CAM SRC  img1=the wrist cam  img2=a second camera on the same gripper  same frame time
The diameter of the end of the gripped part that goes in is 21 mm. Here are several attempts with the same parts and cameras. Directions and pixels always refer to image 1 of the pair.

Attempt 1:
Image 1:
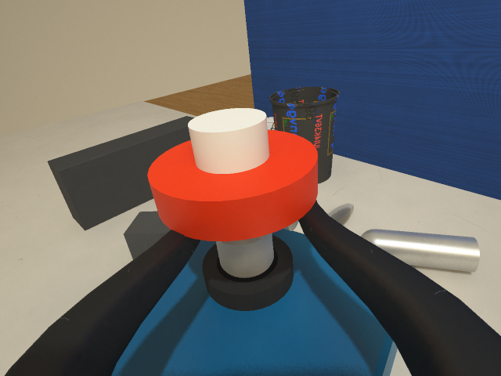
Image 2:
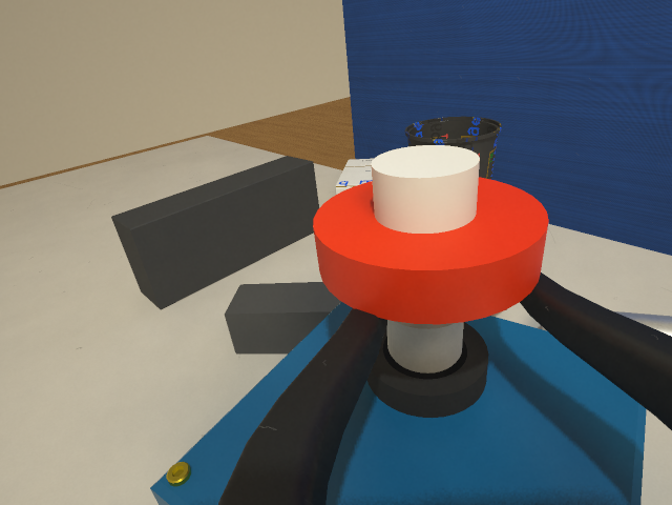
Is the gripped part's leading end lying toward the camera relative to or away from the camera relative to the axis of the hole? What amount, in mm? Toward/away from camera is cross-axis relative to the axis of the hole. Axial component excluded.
0.0 mm
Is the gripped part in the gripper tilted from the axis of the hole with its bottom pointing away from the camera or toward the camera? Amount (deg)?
0°
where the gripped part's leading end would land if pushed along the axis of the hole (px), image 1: (247, 259)
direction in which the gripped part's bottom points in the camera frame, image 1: [0.10, 0.87, 0.48]

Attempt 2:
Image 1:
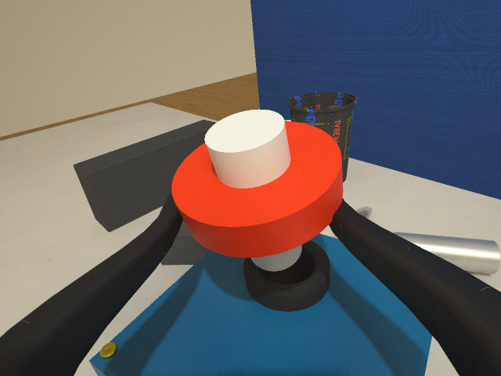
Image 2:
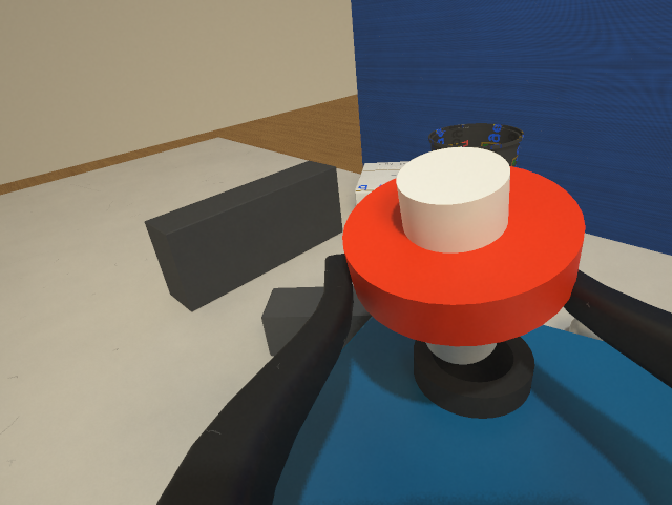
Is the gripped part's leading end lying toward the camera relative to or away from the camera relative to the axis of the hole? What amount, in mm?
0.1 mm away
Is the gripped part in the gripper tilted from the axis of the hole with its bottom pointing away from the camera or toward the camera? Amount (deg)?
10° away
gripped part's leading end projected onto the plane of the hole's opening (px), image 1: (277, 262)
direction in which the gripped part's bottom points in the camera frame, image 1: [0.22, 0.76, 0.61]
